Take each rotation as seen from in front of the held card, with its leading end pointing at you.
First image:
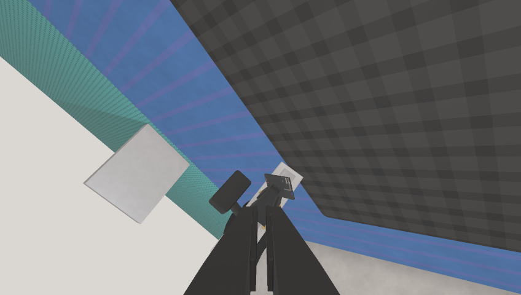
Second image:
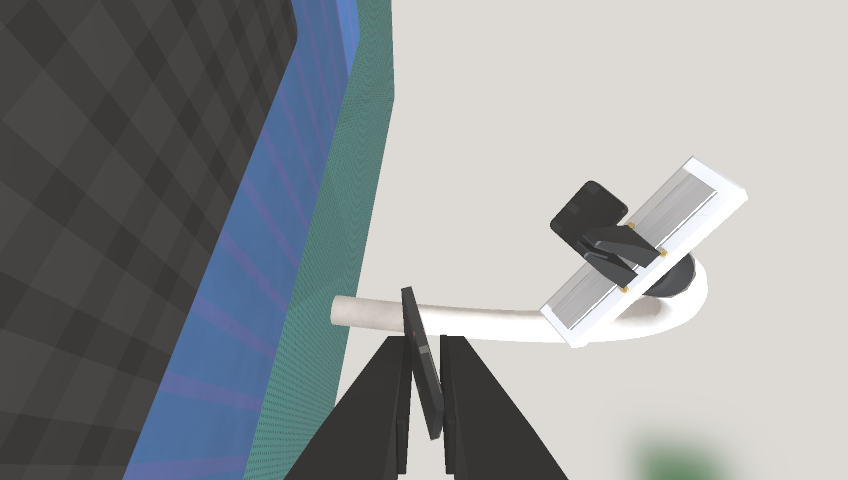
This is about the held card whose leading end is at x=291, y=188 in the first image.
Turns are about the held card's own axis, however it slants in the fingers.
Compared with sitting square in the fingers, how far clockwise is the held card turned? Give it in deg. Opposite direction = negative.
16

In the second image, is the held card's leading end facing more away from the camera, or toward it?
Away
